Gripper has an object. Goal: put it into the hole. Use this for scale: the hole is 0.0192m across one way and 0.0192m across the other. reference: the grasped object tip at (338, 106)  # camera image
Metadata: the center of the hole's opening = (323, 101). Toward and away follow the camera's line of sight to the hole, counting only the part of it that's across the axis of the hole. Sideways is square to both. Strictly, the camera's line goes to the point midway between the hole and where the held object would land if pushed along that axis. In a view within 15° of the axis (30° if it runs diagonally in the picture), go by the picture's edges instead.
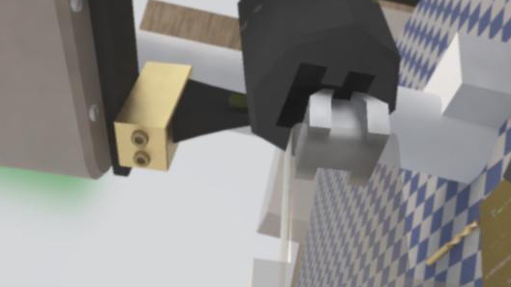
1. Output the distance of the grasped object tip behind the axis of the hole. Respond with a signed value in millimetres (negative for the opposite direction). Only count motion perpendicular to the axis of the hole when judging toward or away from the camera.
-4.4
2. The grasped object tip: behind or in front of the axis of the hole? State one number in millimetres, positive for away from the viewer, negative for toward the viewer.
-4.4
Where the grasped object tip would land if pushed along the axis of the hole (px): (332, 83)
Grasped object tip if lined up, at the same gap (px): (328, 124)
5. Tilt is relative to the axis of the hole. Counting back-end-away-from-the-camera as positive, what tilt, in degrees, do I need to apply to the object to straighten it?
-2.6 degrees
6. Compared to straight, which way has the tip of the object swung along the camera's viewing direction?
Toward the camera
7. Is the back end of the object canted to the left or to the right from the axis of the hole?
Left
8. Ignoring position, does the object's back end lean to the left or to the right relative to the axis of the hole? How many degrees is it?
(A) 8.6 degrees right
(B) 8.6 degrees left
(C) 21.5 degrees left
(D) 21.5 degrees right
B
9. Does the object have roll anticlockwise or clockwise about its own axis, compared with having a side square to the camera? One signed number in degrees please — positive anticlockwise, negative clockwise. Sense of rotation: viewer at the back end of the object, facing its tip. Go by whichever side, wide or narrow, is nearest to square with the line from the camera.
-14.9
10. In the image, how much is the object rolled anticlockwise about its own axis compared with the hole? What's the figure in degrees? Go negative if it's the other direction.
8.9
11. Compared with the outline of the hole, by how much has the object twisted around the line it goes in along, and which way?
Anticlockwise, 8.9°.
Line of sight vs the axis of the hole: 37.6 degrees
